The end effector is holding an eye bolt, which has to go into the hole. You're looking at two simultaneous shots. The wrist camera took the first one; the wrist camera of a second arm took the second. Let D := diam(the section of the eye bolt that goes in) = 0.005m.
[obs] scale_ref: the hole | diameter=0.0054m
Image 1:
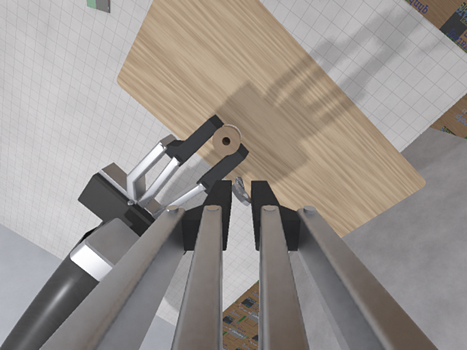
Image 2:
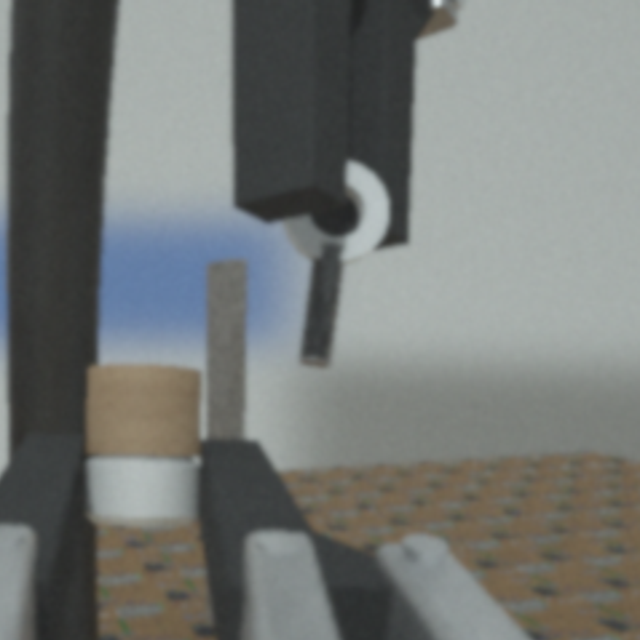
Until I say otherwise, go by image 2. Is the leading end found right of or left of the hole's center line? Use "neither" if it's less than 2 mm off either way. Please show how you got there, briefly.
Leading end at [314, 364], hole at [145, 371]
Gap along the axis ≈ 0.4 mm
Pushed straight in, it lands at [314, 366]
Its miss has a component of 168.6 px right
Scale that way ≈ 6.62 px/mm
Offset = 168.6 / 6.62 = 25.5 mm
So: right

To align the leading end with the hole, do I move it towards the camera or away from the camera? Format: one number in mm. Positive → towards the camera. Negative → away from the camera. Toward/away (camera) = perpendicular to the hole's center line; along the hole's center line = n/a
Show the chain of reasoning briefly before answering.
Leading end at [314, 364], hole at [145, 371]
Gap along the axis ≈ 0.4 mm
Pushed straight in, it lands at [314, 366]
Its miss has a component of 7.1 px towards the camera
Scale that way ≈ 0.8 px/mm
Offset = 7.1 / 0.8 = 8.9 mm
So: -8.9

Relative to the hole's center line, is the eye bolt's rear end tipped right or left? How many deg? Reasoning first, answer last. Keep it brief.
Leading end at [314, 364]
20 mm back along its center line: [332, 231]
If it were straight, that would be at [316, 228]
The difference has a component of 16.3 px right
At about 6.91 px/mm, that's 16.3 / 6.91 = 2.4 mm
Its rear end leans asin(2.4 / 20) = 7° that way, so its leading end points left
So: 7° right
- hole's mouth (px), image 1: [226, 141]
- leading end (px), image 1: [238, 179]
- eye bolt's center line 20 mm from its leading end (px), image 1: [241, 192]
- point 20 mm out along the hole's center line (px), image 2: [148, 246]
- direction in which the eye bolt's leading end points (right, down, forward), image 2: [-0.15, 0.99, -0.08]
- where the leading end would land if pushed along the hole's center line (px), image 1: [238, 179]
